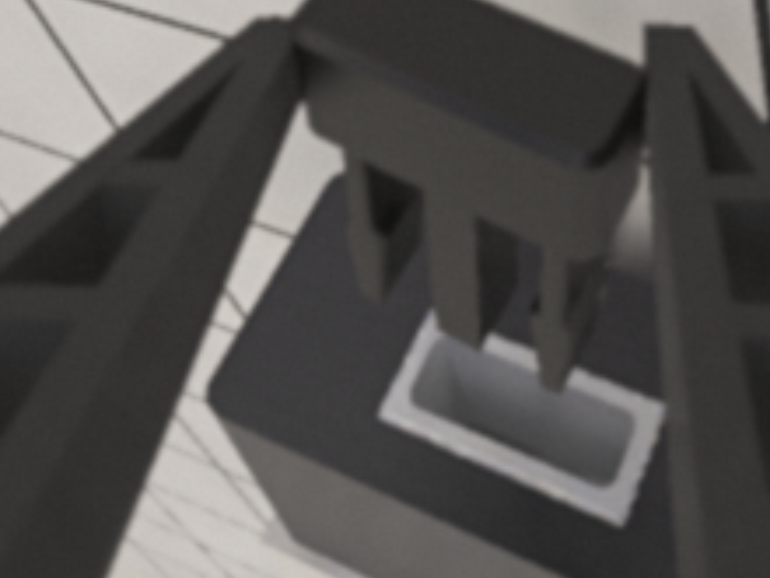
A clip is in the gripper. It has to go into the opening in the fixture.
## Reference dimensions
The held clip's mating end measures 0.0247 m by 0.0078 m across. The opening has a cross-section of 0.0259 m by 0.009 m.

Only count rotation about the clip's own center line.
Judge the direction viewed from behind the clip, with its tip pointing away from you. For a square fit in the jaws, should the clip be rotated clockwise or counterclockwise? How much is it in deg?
counterclockwise, 25.6°

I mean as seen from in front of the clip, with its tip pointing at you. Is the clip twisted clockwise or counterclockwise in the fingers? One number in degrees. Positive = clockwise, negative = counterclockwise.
-25.6

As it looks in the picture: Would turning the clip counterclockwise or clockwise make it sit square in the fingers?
counterclockwise
